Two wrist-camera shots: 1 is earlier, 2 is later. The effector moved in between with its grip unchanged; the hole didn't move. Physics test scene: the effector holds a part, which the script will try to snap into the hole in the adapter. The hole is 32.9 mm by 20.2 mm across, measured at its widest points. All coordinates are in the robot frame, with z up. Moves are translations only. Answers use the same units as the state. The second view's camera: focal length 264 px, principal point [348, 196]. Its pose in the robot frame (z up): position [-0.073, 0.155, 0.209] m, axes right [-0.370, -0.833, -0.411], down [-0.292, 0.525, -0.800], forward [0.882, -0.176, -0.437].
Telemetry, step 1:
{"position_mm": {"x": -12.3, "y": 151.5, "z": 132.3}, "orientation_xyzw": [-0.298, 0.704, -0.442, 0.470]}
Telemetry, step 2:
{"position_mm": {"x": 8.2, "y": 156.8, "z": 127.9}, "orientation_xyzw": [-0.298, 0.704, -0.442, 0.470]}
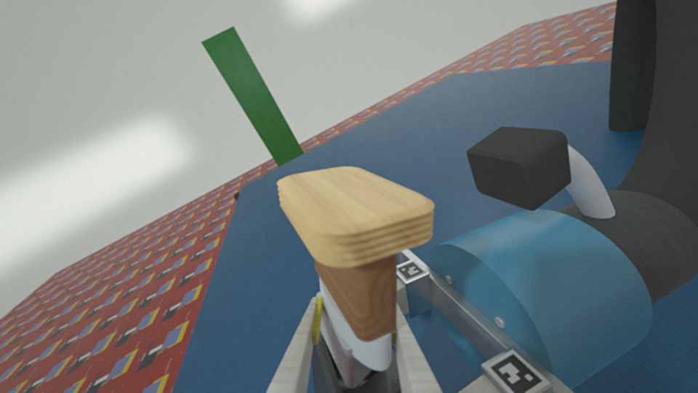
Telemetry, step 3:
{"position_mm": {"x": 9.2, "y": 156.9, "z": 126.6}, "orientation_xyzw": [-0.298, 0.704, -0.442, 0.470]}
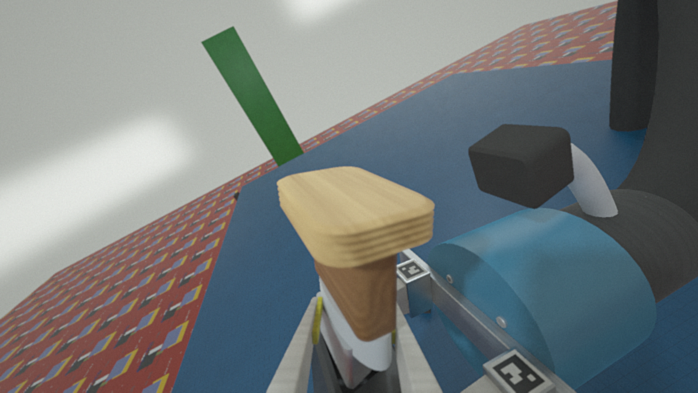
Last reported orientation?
[-0.298, 0.704, -0.442, 0.470]
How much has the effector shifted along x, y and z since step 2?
{"x": 1.0, "y": 0.1, "z": -1.3}
